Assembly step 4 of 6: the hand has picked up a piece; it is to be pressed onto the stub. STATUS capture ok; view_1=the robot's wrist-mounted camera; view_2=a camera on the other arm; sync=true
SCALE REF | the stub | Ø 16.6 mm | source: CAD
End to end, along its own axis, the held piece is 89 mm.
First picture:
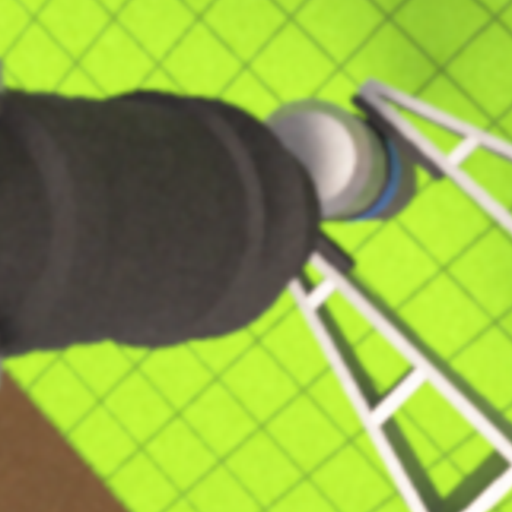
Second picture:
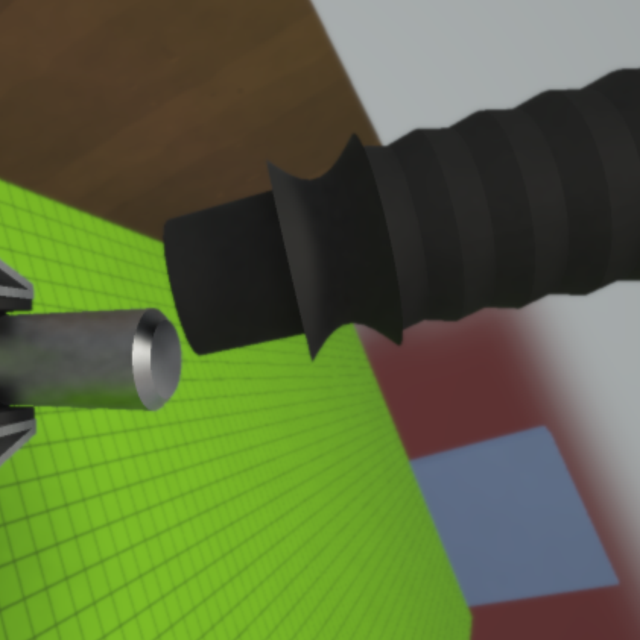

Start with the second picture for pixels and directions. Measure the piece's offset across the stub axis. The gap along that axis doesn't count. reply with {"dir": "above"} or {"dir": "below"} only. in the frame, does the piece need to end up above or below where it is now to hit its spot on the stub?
{"dir": "below"}

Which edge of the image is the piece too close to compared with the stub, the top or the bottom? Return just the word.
top

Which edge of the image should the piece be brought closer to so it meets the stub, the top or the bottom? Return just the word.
bottom

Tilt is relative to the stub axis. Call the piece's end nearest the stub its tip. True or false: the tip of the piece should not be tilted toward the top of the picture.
False

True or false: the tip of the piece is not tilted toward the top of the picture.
True

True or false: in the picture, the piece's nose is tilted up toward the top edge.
False

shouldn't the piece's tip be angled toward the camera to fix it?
no
